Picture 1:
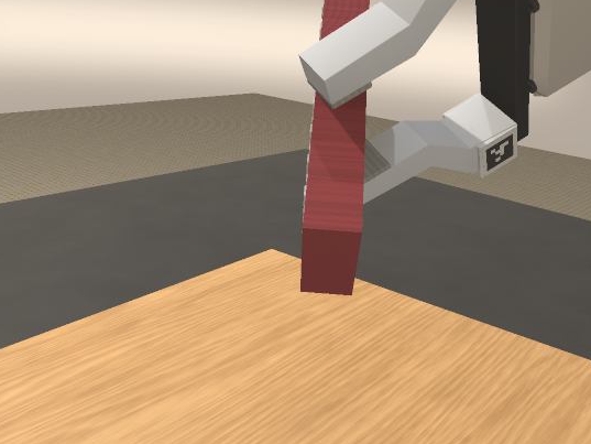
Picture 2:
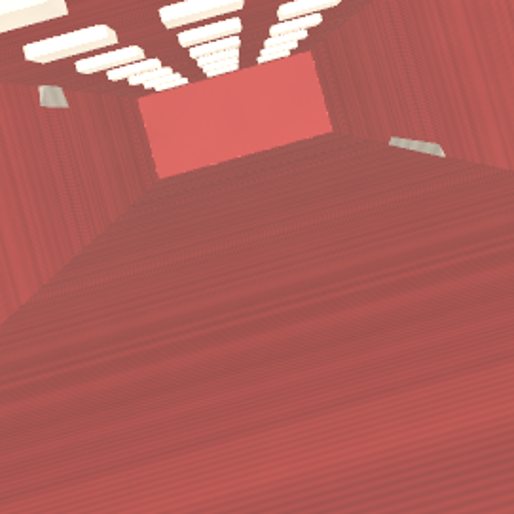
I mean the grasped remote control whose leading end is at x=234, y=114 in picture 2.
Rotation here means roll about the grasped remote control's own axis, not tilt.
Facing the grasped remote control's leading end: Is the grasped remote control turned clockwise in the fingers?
Yes
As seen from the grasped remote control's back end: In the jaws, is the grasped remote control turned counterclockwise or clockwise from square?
Counterclockwise
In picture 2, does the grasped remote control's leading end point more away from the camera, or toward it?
Away
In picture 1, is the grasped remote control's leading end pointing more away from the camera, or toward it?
Toward
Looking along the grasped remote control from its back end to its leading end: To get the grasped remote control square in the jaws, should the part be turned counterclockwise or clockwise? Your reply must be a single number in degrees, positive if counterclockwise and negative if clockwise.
-15
